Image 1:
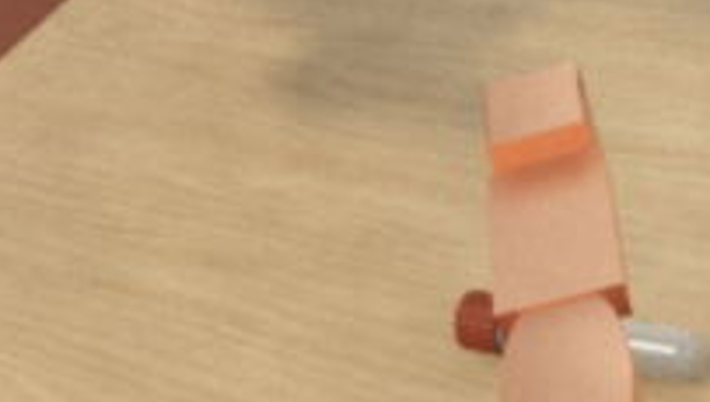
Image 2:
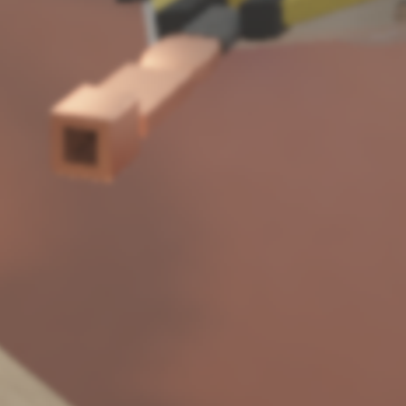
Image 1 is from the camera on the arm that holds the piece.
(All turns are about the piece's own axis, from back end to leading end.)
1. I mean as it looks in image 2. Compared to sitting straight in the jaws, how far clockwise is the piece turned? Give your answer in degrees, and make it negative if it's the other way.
12

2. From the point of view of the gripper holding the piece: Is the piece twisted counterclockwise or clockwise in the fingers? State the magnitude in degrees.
Counterclockwise, 12°

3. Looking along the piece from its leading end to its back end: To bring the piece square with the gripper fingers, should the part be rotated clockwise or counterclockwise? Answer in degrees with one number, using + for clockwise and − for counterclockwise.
-12

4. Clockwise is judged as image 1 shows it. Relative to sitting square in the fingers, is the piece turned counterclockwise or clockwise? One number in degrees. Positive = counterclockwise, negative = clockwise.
12
